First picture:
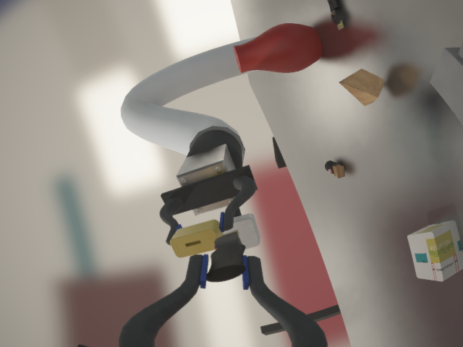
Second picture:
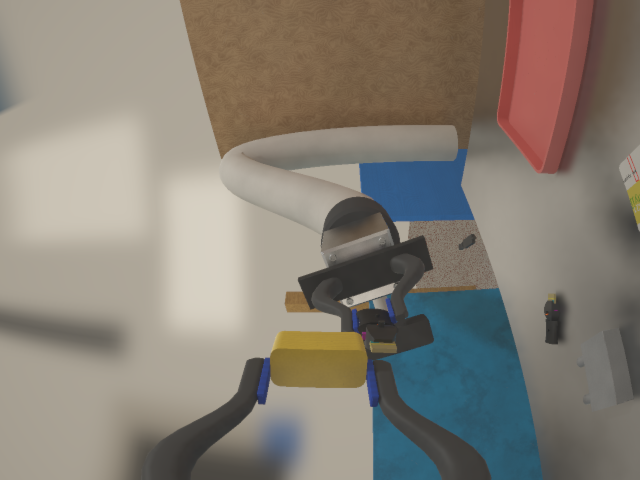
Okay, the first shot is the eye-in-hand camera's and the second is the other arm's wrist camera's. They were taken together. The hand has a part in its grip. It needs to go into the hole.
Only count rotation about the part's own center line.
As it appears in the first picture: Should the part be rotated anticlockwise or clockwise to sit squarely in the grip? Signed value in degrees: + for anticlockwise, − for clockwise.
-23.5

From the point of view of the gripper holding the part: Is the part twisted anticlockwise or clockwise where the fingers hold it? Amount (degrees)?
Anticlockwise, 23.5°

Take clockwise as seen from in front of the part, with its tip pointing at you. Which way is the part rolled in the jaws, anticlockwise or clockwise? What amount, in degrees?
Clockwise, 23.5°

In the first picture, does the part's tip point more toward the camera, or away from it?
Away
